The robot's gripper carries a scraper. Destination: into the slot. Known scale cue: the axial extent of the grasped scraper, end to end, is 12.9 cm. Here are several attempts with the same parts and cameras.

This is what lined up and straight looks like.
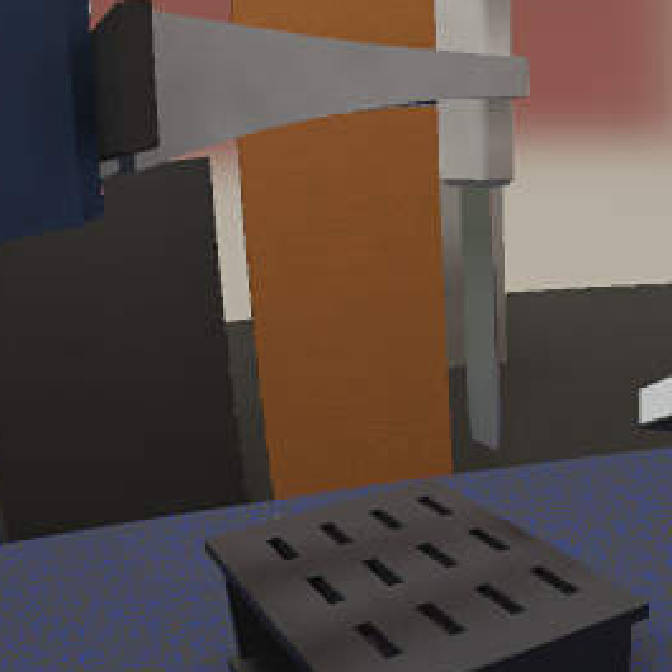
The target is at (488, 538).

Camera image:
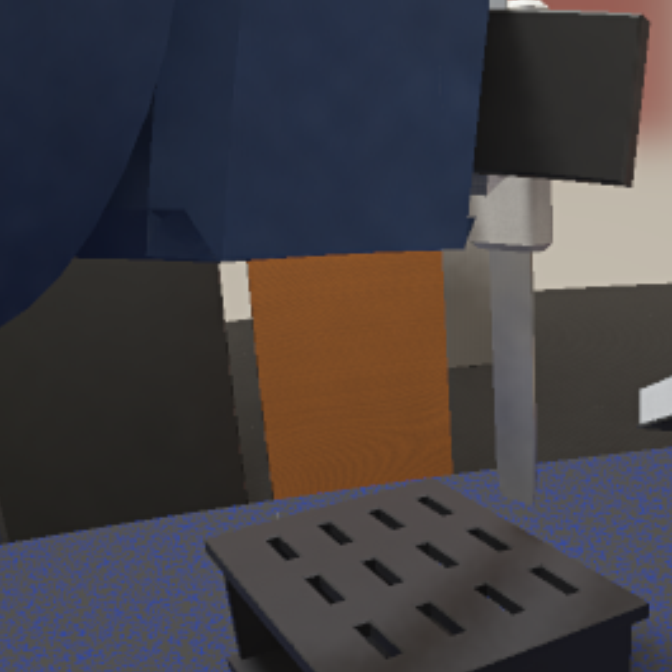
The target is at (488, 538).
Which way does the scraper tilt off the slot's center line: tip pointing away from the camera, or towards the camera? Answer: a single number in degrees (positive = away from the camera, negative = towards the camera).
-0.3
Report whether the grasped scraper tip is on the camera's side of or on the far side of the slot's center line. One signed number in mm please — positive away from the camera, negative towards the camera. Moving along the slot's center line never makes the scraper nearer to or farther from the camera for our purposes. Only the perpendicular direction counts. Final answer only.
0
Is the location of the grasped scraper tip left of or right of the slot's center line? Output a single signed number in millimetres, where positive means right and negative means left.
8
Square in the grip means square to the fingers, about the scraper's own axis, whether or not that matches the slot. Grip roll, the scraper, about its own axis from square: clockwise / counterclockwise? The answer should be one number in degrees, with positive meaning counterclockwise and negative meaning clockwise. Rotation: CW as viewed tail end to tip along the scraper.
-26.1
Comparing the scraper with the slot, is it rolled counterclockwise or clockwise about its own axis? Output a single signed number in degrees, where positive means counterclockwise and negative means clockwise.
10.3
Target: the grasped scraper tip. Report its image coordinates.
(517, 500)
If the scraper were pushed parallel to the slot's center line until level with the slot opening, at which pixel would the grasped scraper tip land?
(518, 537)

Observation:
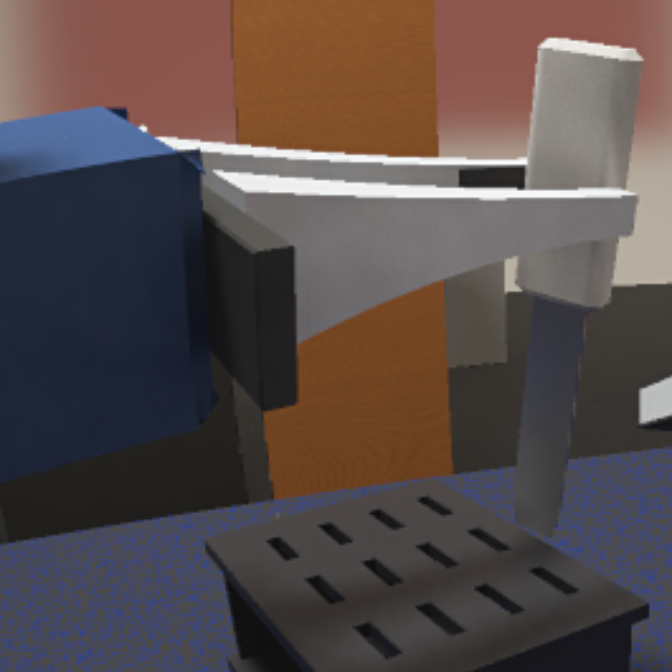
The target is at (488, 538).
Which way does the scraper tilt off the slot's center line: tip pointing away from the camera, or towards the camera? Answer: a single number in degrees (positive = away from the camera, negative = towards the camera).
10.3
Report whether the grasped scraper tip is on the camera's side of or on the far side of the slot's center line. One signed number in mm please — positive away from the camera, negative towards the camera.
2
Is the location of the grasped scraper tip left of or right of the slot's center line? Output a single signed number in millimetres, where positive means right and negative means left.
12
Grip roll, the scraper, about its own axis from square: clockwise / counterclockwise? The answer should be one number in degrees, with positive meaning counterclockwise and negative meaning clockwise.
23.3
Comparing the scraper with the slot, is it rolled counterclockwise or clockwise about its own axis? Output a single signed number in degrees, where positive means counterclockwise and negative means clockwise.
24.1
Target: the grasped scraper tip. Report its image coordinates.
(533, 530)
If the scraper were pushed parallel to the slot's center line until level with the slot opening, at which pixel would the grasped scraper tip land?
(533, 534)

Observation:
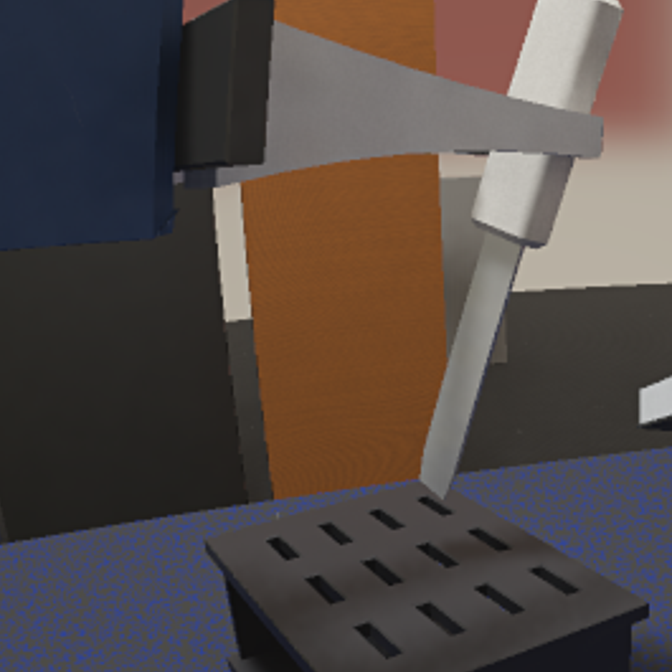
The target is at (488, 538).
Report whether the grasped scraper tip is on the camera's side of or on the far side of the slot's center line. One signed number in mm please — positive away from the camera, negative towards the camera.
-8
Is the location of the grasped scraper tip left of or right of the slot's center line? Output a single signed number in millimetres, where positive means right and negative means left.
-14
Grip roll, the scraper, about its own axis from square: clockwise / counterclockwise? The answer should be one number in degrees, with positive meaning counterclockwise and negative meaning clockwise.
1.3
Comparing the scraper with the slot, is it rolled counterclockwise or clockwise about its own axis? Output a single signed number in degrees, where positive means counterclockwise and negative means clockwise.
3.5
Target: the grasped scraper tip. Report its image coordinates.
(432, 489)
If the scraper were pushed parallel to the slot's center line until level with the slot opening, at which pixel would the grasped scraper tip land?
(436, 553)

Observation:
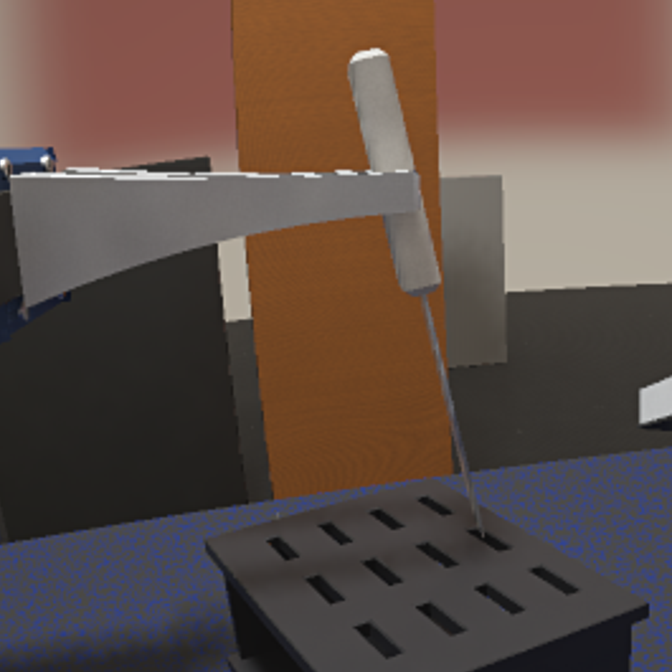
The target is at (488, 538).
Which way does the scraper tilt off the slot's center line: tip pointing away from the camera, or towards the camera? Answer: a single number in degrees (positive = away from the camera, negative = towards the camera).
-1.9
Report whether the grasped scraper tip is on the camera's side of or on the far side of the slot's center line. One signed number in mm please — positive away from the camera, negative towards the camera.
1
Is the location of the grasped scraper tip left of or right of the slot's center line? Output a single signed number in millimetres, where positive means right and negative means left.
-2
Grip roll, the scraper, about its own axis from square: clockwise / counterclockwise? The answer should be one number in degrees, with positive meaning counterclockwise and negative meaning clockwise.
0.3
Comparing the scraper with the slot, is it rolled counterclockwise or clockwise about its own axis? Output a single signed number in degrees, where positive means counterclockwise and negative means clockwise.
-22.8
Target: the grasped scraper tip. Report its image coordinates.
(480, 529)
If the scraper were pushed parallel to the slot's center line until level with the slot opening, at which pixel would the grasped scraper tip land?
(480, 537)

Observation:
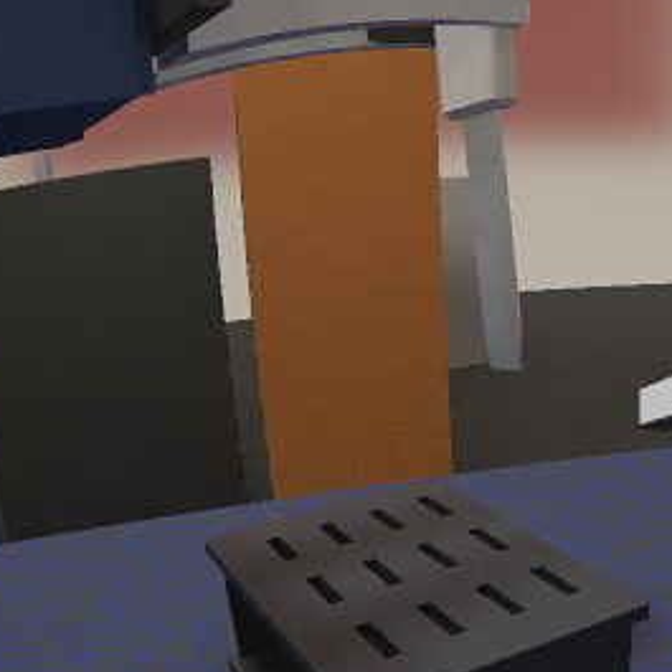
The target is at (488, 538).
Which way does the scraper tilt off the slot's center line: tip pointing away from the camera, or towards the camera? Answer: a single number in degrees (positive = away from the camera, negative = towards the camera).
-6.7
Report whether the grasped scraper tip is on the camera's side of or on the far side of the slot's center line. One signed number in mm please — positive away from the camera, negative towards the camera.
4
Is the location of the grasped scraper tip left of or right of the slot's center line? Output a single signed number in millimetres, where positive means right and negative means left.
6
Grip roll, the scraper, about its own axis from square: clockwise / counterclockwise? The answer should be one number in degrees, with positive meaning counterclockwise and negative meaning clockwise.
0.0
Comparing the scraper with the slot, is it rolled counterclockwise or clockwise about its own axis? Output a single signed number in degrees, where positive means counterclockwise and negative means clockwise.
6.4
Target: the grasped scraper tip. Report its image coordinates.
(506, 369)
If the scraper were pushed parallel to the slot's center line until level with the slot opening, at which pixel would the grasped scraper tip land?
(511, 531)

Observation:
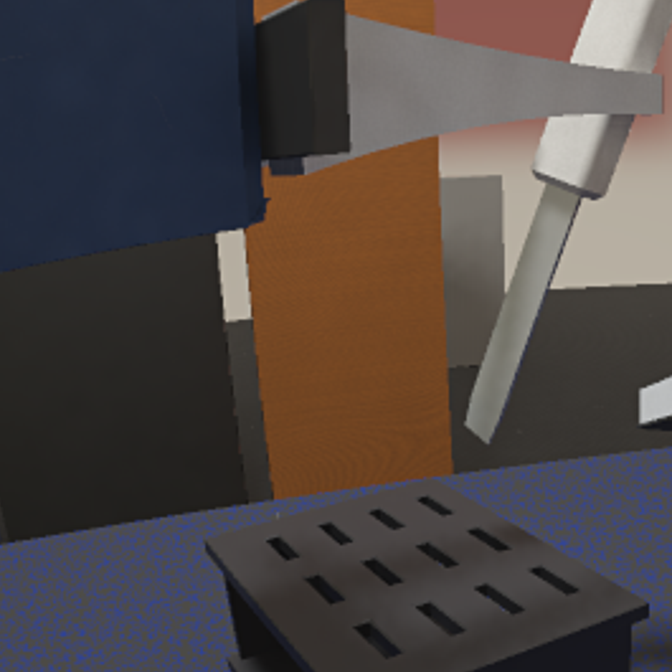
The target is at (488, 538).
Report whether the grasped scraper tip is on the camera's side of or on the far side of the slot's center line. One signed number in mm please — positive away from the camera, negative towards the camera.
0
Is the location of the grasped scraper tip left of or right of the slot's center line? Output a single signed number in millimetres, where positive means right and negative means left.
-2
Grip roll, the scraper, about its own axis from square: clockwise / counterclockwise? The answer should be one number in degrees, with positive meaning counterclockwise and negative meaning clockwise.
1.7
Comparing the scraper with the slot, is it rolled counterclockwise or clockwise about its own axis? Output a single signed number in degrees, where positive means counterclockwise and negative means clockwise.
0.0
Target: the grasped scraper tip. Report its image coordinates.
(477, 434)
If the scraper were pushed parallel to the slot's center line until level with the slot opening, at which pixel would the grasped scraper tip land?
(481, 539)
